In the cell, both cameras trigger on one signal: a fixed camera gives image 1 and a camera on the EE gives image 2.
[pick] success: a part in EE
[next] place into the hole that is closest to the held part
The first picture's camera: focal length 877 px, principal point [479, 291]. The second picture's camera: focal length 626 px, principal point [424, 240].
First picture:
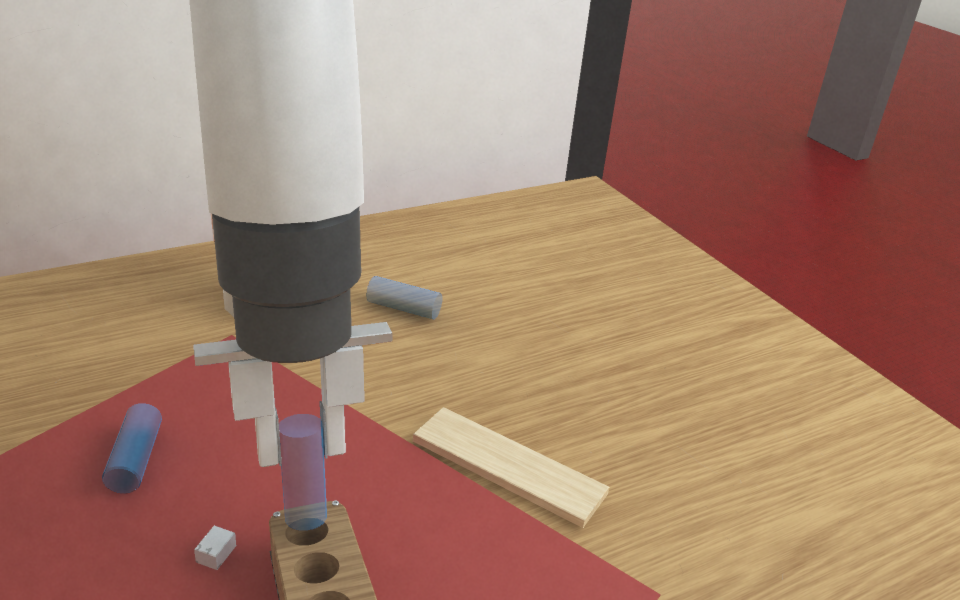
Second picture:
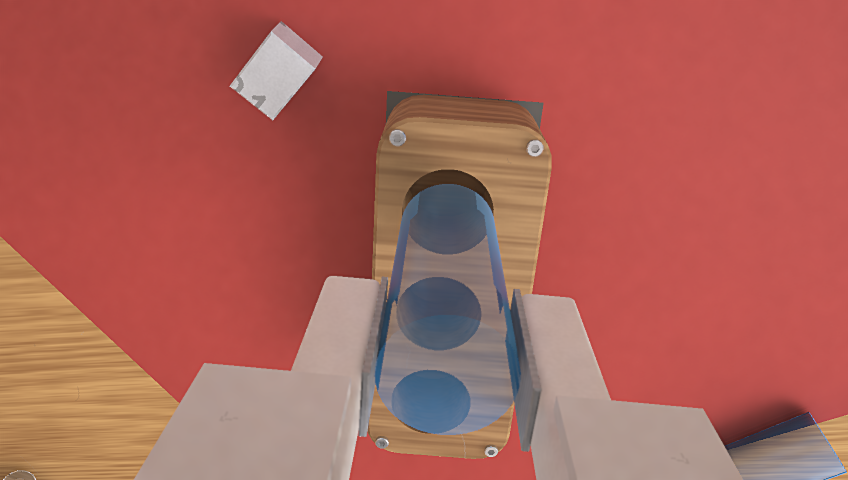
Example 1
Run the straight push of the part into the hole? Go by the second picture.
Yes. It's lined up and straight, so guide it straight in.
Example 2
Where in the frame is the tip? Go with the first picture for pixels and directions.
[306, 518]
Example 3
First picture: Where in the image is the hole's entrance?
[306, 531]
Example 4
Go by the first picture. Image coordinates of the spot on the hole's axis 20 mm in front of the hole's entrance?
[305, 504]
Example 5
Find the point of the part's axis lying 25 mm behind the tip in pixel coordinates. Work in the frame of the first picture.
[304, 483]
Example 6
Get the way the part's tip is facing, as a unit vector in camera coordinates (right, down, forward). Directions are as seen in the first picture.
[-0.03, 0.91, 0.41]
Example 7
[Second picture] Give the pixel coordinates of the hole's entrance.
[447, 213]
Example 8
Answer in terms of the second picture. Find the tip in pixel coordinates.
[447, 226]
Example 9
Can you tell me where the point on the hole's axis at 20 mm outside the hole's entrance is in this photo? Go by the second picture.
[447, 243]
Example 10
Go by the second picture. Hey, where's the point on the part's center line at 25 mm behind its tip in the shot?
[447, 270]
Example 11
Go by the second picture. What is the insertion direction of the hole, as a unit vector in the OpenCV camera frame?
[0.04, -0.41, 0.91]
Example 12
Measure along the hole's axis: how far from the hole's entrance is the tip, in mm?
10 mm
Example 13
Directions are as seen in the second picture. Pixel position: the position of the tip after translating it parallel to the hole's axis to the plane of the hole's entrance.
[447, 213]
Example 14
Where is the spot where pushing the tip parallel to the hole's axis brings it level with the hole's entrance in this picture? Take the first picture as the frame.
[306, 531]
